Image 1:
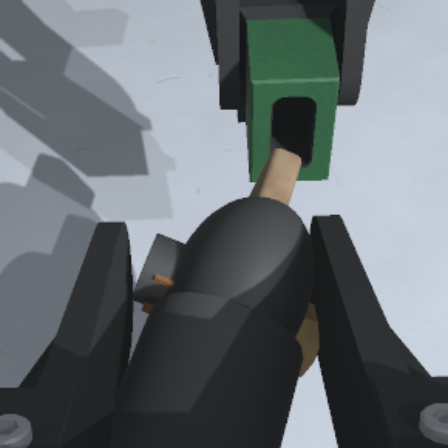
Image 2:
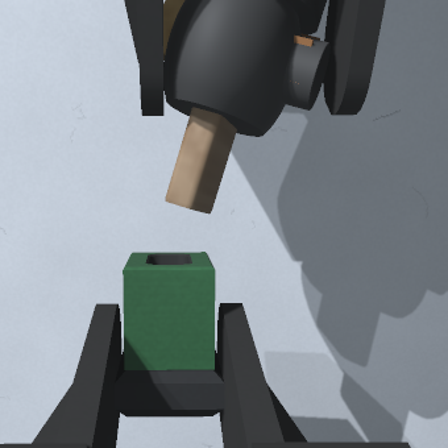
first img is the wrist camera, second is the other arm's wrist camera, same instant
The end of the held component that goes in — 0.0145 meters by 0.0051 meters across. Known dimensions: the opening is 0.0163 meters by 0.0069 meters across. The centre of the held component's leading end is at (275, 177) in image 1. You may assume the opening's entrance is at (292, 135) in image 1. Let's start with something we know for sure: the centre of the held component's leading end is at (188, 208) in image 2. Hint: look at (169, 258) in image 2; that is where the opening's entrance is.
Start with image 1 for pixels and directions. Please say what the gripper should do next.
Tilt the held component's back end 17° to the right, pivoting on its tip. Twist it 17° anticlockwise, as seen from its back end. Move the held component 3.5 mm to the right and 1.2 mm nearer to the camera. Then guide it straight in.

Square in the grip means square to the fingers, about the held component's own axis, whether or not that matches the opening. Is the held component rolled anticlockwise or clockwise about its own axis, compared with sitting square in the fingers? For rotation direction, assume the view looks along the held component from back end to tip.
clockwise

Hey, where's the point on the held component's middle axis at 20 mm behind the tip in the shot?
(244, 272)

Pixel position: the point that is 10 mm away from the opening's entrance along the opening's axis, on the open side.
(296, 177)

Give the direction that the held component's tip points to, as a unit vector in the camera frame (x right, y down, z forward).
[0.28, -0.75, 0.59]

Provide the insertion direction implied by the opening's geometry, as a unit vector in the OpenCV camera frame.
[-0.01, -0.77, 0.64]

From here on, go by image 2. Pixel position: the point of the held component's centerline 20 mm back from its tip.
(224, 89)

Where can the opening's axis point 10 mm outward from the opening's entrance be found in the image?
(168, 198)

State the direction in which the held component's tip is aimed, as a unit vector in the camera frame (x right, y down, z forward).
[-0.29, 0.94, 0.17]

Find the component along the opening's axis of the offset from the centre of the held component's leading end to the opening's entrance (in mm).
8.4

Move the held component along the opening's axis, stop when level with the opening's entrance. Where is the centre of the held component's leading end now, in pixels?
(188, 257)

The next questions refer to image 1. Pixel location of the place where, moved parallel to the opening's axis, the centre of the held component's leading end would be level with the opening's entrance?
(272, 142)

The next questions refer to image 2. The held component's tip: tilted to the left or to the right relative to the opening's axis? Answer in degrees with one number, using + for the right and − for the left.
-17
